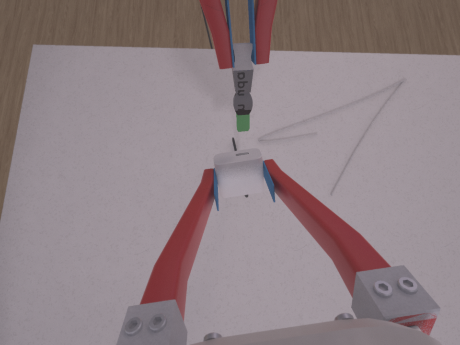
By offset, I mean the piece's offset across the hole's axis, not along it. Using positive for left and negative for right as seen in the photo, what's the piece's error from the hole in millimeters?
-3 mm
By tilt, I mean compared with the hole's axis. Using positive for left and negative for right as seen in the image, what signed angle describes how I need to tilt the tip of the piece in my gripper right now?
-5°
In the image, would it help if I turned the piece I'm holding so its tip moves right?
Yes
